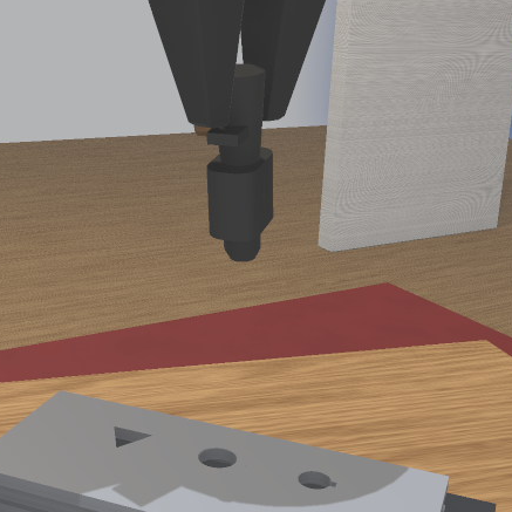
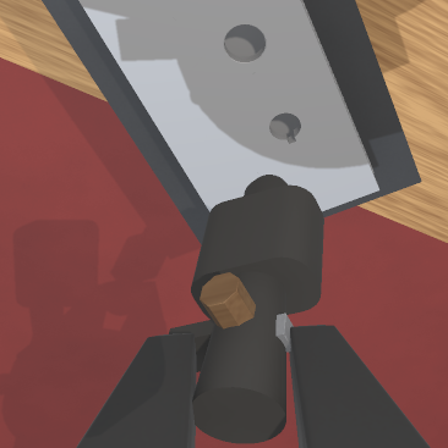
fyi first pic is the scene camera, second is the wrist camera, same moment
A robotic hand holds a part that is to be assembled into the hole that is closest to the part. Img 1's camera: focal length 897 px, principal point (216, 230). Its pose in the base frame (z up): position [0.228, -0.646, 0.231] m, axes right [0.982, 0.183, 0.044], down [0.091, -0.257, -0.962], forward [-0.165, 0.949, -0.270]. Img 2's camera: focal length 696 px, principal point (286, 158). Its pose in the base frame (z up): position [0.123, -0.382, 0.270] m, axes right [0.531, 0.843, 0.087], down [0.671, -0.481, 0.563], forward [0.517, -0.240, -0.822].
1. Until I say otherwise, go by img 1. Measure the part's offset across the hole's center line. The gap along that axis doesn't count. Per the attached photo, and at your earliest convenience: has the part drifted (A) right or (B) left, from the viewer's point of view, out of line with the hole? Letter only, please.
A

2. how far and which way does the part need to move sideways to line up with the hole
4 mm left
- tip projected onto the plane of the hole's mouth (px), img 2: (255, 54)
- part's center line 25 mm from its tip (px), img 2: (257, 282)

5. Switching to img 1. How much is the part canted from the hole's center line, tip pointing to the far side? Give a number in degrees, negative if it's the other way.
8

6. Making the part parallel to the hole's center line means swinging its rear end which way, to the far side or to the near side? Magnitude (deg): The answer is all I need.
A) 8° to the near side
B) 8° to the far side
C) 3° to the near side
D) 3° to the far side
B
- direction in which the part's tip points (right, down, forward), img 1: [0.04, 0.91, 0.40]
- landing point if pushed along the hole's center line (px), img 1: (231, 458)
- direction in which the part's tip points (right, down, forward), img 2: [0.07, -0.60, 0.80]
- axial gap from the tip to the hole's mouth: 60 mm

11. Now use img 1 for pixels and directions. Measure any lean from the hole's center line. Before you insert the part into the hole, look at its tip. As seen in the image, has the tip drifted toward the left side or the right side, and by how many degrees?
The right side, 4 degrees

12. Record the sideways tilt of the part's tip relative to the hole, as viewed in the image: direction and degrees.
Right, 4°
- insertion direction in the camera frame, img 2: [-0.09, -0.56, 0.82]
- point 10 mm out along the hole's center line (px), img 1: (219, 425)
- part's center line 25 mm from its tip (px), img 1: (240, 167)
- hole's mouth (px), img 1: (217, 457)
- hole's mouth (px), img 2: (244, 44)
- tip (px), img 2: (270, 188)
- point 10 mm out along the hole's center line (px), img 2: (246, 61)
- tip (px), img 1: (242, 256)

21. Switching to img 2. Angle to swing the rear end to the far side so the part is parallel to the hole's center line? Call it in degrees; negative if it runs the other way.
-2

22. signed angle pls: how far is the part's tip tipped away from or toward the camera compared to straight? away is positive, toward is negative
-2°

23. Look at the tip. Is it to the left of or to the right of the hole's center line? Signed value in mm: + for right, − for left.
2
